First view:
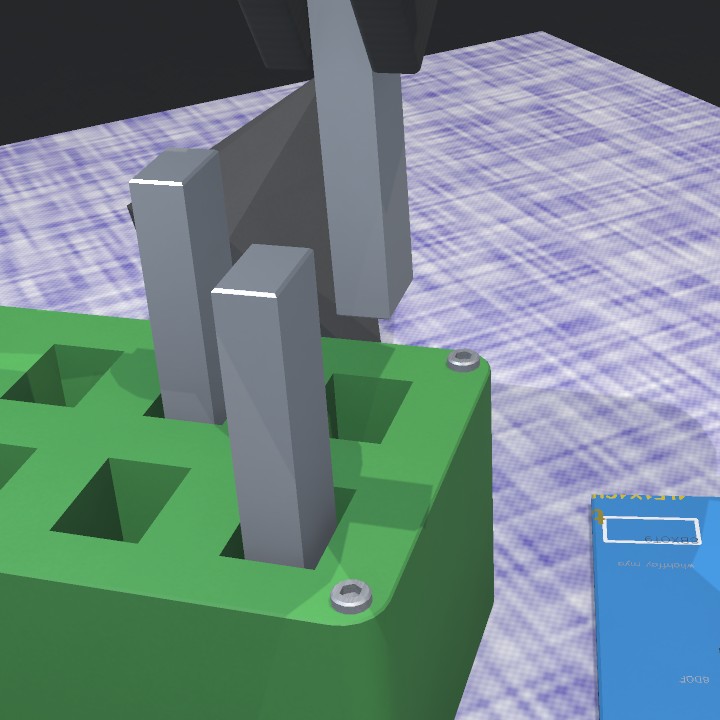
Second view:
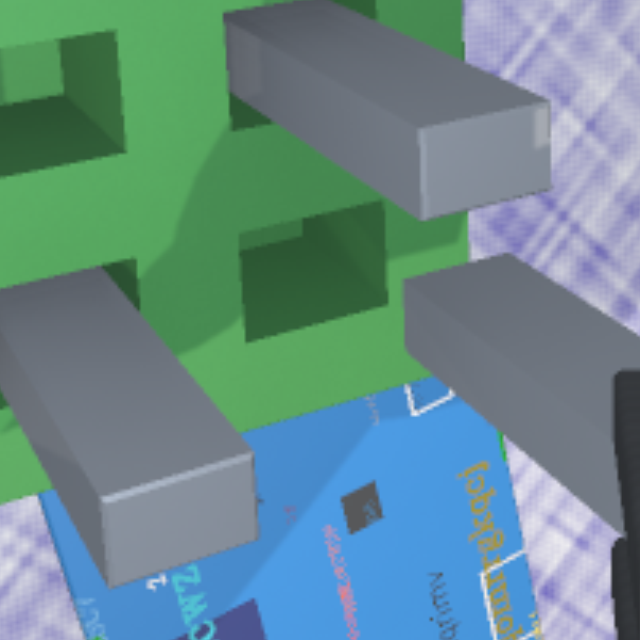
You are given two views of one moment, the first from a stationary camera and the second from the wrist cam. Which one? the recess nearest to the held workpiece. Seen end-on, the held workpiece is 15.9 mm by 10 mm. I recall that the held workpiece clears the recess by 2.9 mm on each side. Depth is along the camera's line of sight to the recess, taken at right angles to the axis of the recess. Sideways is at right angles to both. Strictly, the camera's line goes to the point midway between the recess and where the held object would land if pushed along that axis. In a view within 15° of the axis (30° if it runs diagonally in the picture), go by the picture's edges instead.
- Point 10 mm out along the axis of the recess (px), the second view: (348, 298)
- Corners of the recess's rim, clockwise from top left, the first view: (333, 373), (413, 381), (380, 444), (295, 433)
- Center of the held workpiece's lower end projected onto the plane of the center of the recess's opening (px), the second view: (397, 256)
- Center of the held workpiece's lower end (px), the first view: (376, 298)
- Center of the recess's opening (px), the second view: (315, 270)

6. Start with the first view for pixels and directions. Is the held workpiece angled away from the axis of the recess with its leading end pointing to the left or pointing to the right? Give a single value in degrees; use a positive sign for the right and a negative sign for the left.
0.8

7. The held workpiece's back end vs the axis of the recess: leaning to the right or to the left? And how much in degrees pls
0.8° left

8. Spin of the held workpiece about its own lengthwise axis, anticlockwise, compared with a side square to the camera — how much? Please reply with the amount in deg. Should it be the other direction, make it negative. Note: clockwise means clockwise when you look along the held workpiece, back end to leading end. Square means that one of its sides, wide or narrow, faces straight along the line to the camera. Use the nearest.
-18.6
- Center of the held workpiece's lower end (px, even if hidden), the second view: (455, 299)
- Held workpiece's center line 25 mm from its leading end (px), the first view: (366, 172)
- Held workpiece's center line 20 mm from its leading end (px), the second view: (540, 362)

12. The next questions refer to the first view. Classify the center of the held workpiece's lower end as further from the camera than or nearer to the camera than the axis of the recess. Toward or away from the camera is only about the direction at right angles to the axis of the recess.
Further

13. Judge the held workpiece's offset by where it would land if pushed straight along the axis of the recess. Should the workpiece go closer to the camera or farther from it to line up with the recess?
Closer
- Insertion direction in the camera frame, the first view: [0.06, 0.87, 0.50]
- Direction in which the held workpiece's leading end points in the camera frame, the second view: [-0.44, -0.20, 0.88]

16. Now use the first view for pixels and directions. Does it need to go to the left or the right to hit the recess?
left

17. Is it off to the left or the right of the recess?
right
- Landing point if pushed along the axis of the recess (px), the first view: (380, 373)
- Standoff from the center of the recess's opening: 16.0 mm
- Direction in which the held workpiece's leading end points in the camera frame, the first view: [0.07, 0.86, 0.50]
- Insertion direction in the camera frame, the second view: [-0.45, -0.21, 0.87]
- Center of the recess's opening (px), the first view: (355, 407)
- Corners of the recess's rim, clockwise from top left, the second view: (237, 233), (384, 199), (388, 305), (245, 343)

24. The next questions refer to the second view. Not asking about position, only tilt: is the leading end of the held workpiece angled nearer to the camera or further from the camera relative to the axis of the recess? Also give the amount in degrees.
0.9° further

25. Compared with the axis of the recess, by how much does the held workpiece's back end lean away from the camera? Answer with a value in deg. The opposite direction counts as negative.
-0.9
